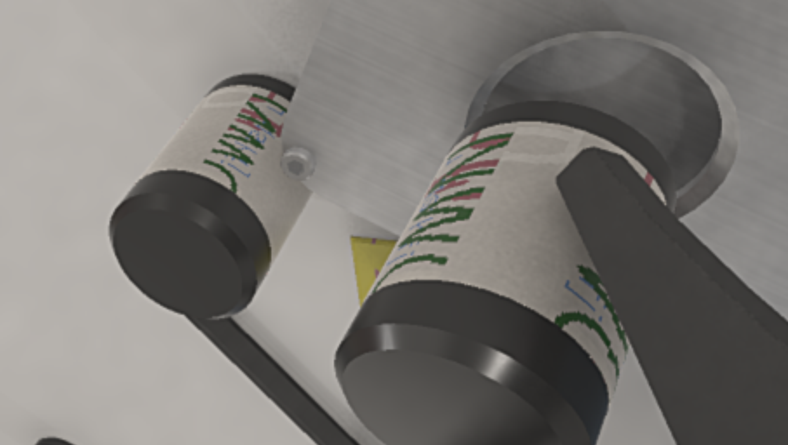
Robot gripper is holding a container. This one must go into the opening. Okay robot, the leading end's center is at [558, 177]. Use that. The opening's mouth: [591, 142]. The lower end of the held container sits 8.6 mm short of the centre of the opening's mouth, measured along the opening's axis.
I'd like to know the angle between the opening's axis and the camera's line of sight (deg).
33.8°

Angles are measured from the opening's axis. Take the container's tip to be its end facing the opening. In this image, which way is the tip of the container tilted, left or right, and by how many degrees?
Right, 6.8 degrees

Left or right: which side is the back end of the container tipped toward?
Left

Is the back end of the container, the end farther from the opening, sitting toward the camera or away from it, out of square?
Away from it

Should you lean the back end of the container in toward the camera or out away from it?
toward

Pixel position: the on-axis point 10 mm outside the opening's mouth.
[582, 182]

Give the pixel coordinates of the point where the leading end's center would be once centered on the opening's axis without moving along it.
[583, 176]

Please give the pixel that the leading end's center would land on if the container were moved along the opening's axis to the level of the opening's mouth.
[566, 144]

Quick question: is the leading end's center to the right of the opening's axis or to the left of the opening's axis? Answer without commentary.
left

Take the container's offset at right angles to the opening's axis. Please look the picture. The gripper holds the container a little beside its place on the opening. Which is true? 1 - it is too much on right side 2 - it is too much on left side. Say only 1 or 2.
2

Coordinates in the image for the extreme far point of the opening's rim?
[570, 224]

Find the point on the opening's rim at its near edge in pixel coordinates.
[615, 45]
